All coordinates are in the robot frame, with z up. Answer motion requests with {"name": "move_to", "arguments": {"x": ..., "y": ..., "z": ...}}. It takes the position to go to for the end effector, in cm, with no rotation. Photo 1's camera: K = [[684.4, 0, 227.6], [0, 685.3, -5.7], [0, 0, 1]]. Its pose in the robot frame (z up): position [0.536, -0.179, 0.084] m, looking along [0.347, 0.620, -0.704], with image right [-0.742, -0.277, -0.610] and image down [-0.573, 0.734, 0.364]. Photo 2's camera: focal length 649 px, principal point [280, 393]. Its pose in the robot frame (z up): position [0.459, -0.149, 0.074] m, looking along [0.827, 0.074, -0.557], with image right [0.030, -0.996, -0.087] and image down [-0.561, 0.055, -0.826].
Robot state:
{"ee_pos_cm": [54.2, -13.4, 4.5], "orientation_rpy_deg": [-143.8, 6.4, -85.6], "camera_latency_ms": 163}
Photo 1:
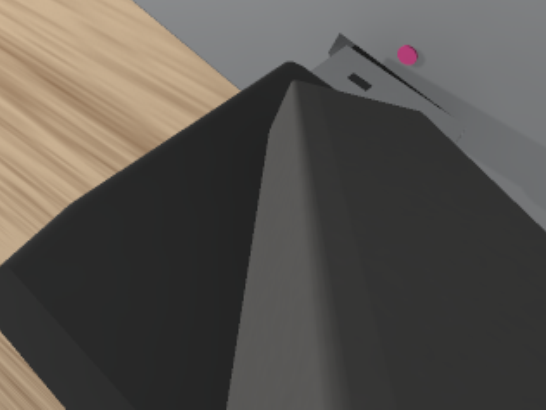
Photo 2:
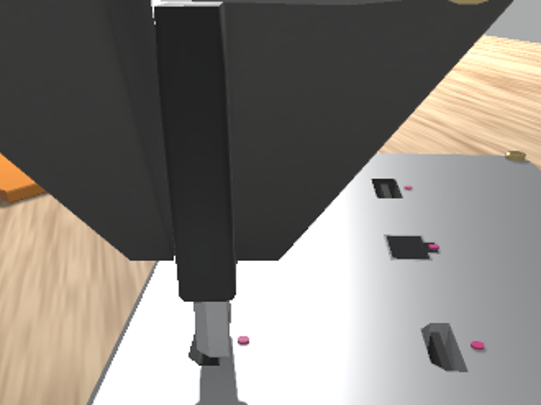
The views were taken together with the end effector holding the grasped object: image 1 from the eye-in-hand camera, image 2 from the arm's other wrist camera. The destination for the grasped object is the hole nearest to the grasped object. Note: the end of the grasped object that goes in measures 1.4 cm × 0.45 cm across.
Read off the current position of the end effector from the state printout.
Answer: [54.2, -13.4, 4.5]
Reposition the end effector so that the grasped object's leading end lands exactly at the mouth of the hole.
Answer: {"name": "move_to", "arguments": {"x": 54.4, "y": -13.3, "z": 4.3}}
